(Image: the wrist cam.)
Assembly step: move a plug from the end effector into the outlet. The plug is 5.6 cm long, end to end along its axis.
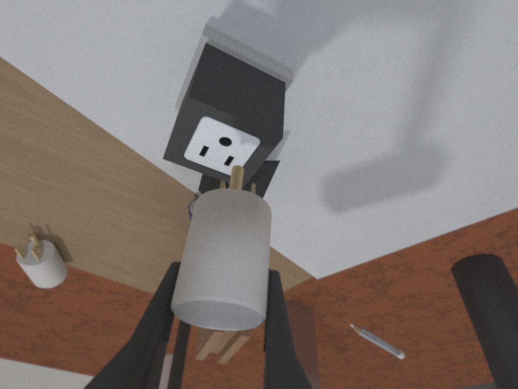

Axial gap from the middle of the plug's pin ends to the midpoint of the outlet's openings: 21 mm
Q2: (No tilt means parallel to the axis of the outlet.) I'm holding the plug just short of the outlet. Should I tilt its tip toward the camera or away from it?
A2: Toward the camera.
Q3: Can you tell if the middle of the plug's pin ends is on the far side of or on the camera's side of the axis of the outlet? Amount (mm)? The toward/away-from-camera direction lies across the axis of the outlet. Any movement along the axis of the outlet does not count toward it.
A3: Camera's side, 8 mm
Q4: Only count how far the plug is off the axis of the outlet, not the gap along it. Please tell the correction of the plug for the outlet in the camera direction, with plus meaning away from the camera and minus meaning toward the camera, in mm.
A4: +8 mm
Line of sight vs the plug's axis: 49°
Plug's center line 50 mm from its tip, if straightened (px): (220, 299)
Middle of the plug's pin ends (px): (238, 178)
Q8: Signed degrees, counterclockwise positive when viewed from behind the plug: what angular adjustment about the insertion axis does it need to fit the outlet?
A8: -25
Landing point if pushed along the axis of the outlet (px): (243, 141)
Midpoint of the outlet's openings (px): (220, 149)
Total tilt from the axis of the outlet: 2°
